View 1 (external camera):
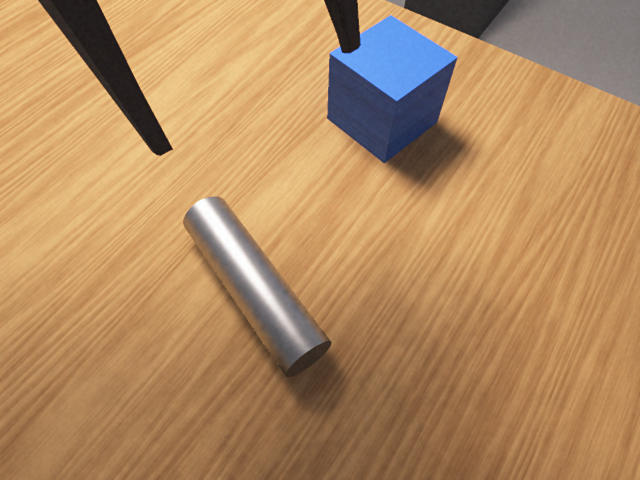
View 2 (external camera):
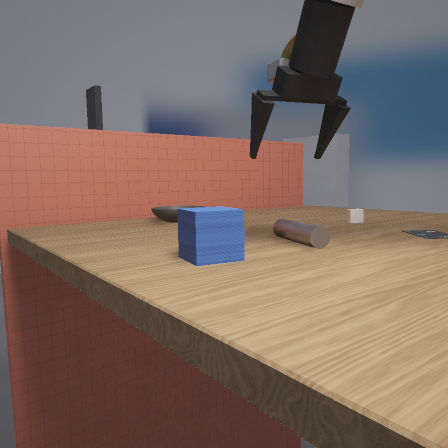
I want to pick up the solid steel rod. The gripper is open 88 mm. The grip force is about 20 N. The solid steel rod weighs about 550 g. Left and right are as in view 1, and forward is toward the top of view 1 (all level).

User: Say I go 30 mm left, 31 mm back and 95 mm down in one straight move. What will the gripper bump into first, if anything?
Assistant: Nothing
